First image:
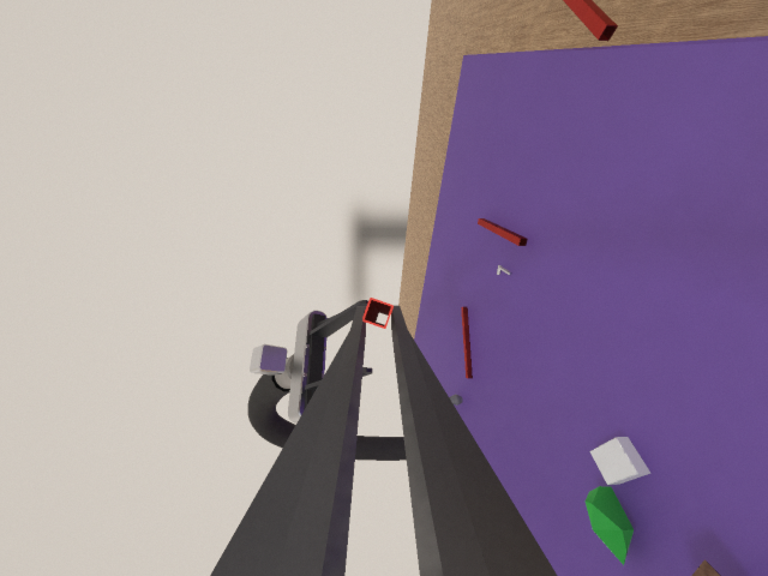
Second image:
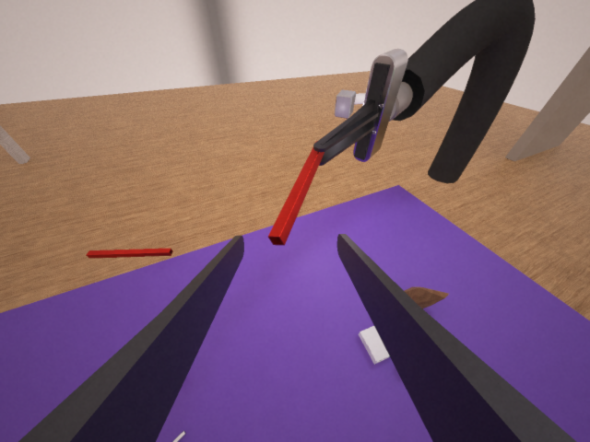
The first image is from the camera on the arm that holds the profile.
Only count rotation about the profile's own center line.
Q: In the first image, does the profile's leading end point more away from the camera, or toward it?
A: away
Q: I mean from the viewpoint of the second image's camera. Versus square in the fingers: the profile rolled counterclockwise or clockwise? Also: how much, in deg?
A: counterclockwise, 20°
